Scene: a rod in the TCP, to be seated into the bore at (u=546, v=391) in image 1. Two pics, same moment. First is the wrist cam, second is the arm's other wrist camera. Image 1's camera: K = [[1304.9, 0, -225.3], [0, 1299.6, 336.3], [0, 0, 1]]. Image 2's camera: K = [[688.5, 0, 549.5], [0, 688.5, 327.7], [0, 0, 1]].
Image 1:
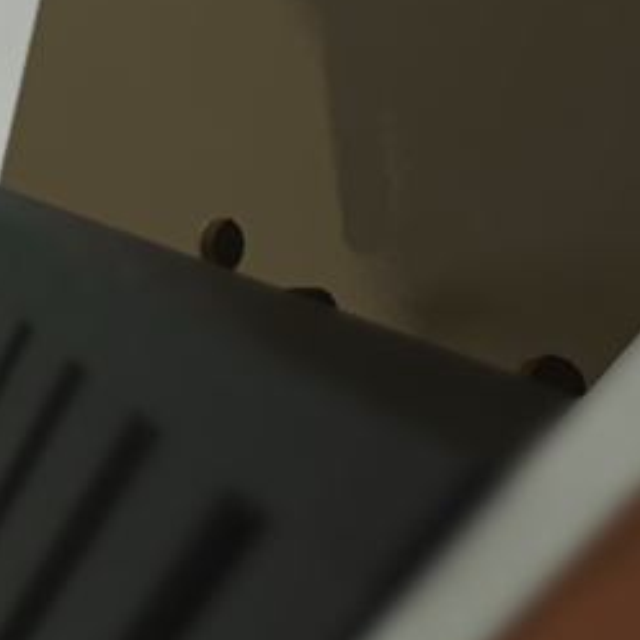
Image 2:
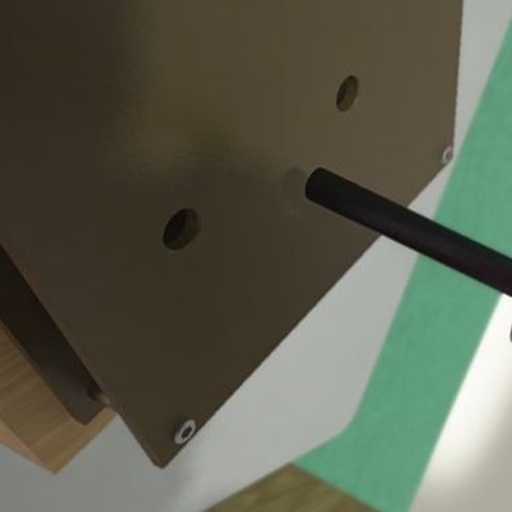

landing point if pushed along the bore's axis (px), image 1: (376, 313)
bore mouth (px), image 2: (182, 230)
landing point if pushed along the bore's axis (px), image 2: (268, 161)
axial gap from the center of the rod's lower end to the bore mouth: 8.3 mm
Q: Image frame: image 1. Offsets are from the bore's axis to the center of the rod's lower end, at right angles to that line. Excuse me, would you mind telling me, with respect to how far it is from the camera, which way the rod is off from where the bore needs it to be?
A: Too far from the camera
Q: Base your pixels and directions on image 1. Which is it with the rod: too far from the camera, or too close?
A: Too far from the camera, 15.4 mm.
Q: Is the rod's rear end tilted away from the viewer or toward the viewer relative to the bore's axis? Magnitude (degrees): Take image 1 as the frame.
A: 0°
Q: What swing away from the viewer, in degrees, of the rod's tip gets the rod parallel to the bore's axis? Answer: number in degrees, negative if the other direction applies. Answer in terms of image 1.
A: 0
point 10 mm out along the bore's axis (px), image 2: (245, 262)
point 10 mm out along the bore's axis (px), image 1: (469, 397)
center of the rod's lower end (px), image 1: (314, 315)
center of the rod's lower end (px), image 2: (316, 184)
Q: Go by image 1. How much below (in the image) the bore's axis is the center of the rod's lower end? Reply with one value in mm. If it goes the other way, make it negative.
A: -7.5
